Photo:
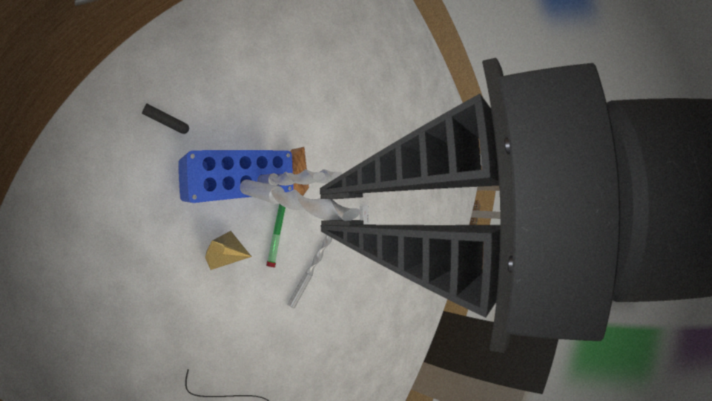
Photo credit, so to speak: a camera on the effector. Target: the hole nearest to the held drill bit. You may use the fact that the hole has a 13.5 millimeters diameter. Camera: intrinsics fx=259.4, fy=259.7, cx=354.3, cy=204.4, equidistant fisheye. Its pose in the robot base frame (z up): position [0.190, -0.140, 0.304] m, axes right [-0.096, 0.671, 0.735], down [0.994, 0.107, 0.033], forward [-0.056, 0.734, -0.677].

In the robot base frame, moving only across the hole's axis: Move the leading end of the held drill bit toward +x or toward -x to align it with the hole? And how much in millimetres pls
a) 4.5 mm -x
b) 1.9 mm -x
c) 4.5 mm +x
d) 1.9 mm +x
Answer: a

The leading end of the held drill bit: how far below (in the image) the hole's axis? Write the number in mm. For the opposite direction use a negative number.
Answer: 4.9

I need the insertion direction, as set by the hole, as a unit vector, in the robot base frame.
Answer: [0.00, 0.00, -1.00]

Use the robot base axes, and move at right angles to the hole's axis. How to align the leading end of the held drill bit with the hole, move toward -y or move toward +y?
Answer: -y

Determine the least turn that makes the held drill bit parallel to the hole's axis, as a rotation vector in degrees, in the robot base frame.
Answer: [1, -7, 0]

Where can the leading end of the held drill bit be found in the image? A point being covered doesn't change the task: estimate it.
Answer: (246, 186)

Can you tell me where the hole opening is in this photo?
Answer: (228, 183)

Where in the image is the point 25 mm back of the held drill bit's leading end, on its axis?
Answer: (258, 190)

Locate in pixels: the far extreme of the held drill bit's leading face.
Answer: (251, 186)

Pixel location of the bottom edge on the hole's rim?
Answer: (229, 190)

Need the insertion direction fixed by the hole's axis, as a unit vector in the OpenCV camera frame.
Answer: [-0.74, -0.03, 0.68]

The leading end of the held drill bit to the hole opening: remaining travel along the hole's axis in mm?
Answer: Can't tell exactly at this size: about 32 to 59 mm. A closer look would help.

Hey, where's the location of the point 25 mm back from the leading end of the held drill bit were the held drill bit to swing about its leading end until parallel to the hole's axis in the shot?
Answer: (258, 186)

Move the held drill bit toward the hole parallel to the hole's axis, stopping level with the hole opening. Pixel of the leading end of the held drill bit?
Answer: (230, 187)
